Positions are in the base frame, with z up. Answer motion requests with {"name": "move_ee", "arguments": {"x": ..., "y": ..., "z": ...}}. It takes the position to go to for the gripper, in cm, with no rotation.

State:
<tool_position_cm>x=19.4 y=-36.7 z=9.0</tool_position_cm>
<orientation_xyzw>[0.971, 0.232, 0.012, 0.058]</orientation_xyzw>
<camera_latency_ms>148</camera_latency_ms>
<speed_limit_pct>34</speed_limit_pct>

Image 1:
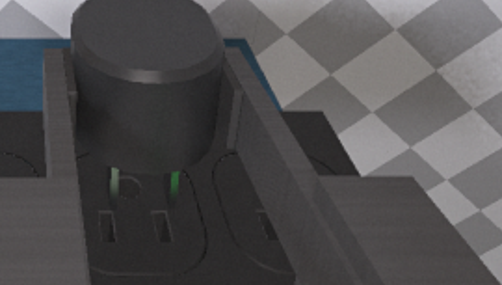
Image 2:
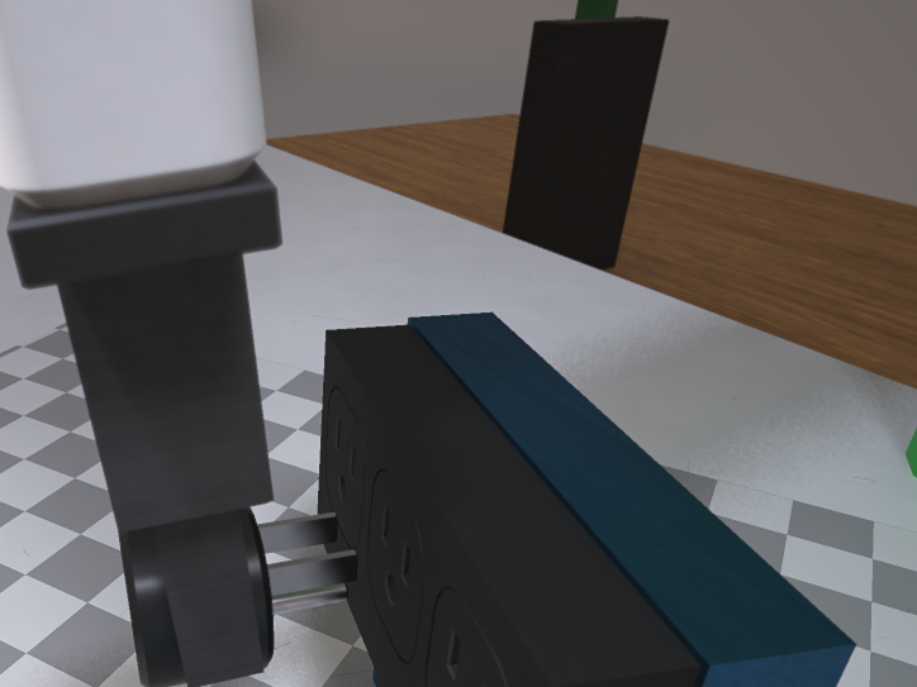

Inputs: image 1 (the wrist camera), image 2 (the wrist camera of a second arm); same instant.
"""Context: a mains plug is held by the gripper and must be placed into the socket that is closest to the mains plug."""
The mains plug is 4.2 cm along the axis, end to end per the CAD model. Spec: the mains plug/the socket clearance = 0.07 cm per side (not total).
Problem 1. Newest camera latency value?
148 ms
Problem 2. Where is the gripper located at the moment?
x=19.4 y=-36.7 z=9.0
